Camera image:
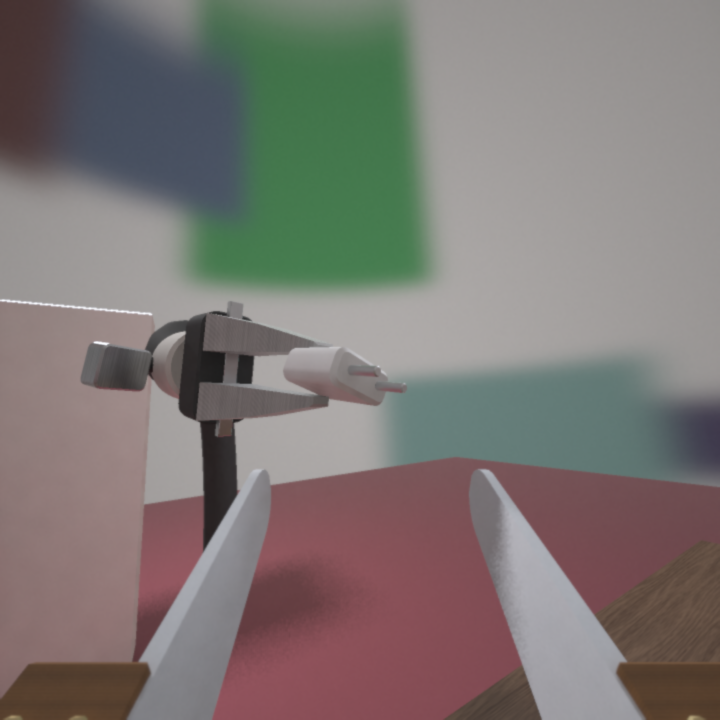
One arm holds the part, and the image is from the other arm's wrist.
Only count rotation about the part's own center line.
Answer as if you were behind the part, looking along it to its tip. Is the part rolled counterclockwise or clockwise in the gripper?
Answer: Counterclockwise
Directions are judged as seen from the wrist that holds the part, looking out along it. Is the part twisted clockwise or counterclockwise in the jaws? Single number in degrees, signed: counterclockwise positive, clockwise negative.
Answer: 18
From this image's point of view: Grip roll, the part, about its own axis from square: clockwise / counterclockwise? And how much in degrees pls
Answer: Clockwise, 18 degrees
